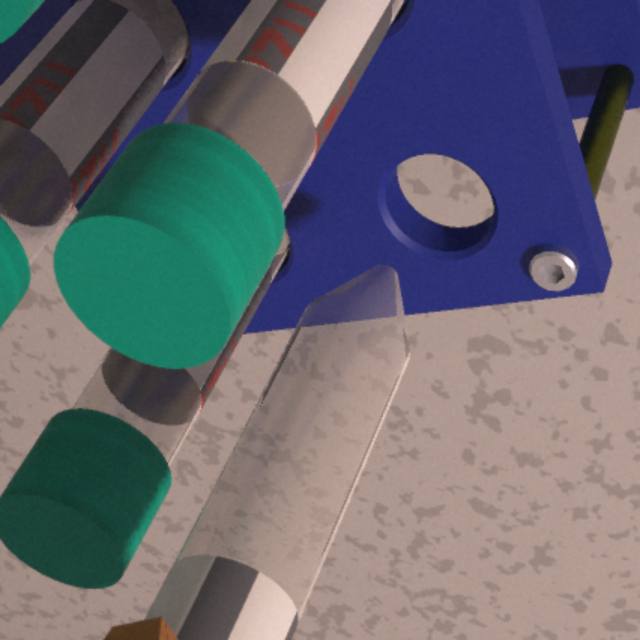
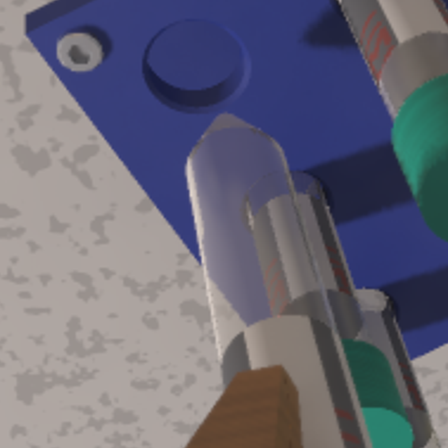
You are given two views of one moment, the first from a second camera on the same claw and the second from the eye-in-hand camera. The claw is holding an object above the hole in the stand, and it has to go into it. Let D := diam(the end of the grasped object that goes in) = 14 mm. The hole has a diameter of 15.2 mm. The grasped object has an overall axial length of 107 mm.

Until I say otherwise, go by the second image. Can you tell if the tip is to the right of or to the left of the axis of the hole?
Right
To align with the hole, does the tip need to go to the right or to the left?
Left
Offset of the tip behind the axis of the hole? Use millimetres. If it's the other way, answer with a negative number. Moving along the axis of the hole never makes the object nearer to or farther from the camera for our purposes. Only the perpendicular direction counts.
0.9
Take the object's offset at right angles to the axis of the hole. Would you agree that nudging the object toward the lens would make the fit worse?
No
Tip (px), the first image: (385, 275)
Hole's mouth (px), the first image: (437, 208)
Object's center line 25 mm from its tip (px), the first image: (321, 411)
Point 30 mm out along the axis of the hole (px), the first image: (370, 355)
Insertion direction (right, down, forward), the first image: [0.28, -0.76, 0.58]
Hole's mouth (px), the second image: (197, 67)
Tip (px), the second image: (226, 123)
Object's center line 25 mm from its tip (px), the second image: (249, 220)
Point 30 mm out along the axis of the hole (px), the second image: (220, 171)
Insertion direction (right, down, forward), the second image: [-0.30, -0.65, 0.70]
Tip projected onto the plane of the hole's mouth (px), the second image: (213, 70)
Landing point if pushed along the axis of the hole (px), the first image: (420, 200)
